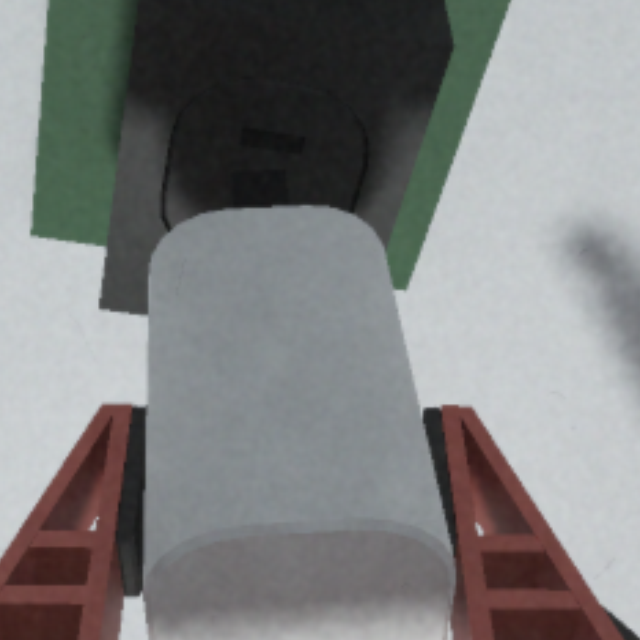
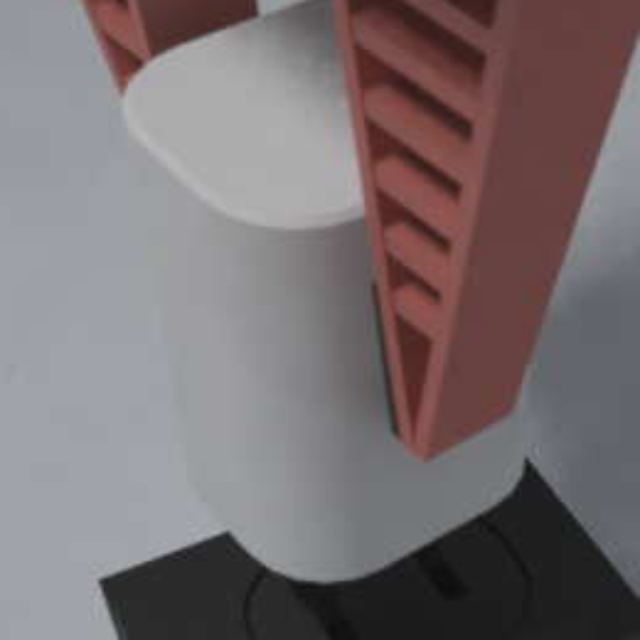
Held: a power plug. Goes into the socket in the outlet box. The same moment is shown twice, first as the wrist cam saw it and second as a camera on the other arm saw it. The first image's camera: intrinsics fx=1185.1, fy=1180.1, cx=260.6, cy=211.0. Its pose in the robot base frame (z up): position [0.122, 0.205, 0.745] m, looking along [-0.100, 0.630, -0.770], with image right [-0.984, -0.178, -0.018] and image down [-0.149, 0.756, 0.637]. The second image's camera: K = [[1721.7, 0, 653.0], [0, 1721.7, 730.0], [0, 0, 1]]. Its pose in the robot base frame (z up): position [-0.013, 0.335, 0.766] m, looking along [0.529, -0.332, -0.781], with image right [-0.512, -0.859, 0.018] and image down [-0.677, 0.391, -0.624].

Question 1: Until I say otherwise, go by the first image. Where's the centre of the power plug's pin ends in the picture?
[258, 216]
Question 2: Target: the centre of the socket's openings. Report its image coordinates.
[262, 182]
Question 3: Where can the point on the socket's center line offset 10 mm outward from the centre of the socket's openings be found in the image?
[261, 235]
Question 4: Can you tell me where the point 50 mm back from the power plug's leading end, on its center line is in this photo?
[293, 570]
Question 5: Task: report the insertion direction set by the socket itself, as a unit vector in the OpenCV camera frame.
[0.02, -0.64, 0.77]
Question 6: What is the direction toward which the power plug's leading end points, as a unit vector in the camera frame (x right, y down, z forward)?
[-0.06, -0.61, 0.79]
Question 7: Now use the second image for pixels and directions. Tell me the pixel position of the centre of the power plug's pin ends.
[365, 578]
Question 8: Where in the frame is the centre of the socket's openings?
[388, 597]
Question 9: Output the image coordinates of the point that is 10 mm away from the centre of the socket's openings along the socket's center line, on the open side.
[378, 530]
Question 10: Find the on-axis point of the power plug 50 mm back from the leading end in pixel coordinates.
[339, 168]
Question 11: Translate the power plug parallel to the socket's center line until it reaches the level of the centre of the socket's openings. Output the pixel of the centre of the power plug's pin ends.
[370, 604]
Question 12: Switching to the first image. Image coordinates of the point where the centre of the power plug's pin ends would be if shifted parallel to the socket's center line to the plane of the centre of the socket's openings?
[259, 195]
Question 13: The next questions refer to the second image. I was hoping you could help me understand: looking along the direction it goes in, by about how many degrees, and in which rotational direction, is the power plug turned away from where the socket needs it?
11° counterclockwise
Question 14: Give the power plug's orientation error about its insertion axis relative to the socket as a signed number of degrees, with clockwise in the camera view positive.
-11°
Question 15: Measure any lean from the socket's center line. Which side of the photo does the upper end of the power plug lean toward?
The right.
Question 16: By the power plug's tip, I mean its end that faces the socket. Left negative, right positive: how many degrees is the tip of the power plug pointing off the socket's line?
-4°
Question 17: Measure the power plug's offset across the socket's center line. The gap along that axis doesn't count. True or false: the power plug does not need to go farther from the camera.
False
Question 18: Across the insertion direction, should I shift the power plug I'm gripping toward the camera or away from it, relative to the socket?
I should shift it away from the camera.
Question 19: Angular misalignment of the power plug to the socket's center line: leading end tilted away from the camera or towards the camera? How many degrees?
Away, 3 degrees
